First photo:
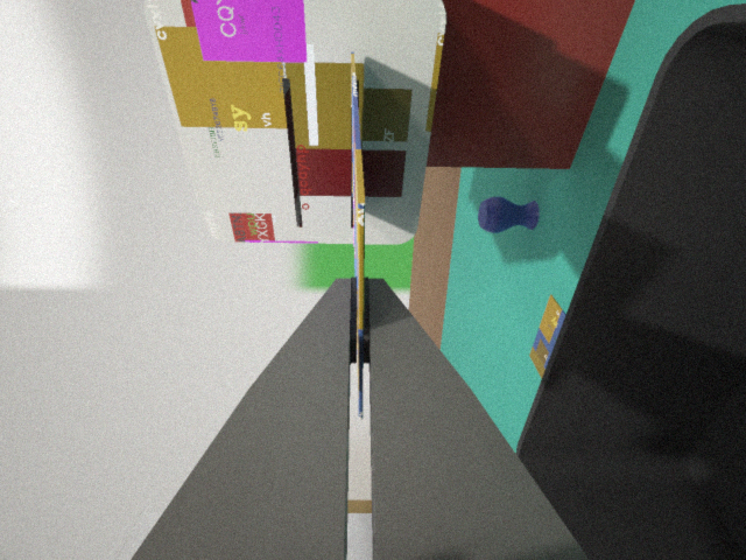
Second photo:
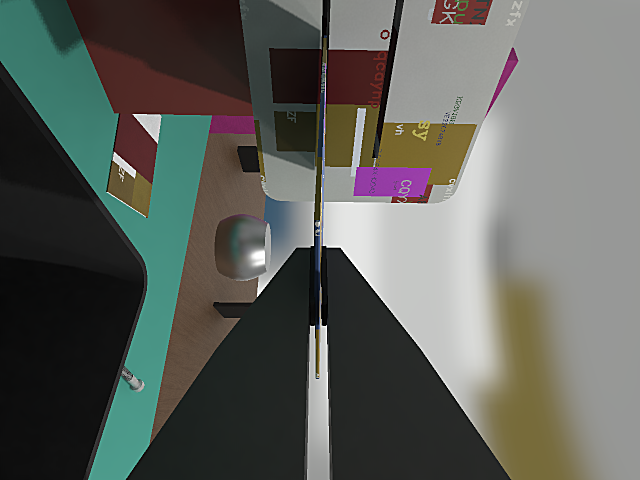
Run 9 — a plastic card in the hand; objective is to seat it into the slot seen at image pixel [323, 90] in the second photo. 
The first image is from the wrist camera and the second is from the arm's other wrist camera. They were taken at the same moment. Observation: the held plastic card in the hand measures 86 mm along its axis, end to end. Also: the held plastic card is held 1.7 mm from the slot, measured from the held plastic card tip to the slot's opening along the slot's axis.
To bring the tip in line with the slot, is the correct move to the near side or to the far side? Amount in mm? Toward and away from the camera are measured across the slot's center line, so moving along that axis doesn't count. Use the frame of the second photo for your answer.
near side, 9 mm
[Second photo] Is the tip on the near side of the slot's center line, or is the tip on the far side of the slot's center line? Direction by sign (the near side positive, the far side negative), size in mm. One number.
-9
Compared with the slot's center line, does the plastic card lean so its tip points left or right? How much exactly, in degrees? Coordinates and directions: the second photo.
right, 1.5°
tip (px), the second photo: [324, 116]
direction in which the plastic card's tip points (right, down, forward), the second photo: [0.03, -0.71, 0.70]
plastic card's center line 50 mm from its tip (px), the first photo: [356, 222]
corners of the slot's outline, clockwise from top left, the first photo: [351, 79], [359, 80], [356, 228], [350, 227]
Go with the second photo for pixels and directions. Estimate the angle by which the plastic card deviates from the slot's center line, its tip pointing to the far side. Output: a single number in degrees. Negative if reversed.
1.4
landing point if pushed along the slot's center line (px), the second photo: [324, 114]
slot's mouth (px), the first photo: [354, 163]
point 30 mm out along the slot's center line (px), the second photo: [324, 135]
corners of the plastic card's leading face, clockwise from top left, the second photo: [323, 39], [326, 40], [324, 174], [322, 174]
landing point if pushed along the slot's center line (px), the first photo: [353, 138]
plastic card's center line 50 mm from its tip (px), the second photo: [321, 204]
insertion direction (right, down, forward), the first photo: [0.00, -0.63, 0.78]
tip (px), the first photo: [353, 140]
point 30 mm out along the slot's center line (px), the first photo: [353, 205]
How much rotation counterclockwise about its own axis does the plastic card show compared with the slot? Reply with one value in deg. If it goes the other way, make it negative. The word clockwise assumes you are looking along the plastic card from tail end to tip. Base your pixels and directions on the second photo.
1.1
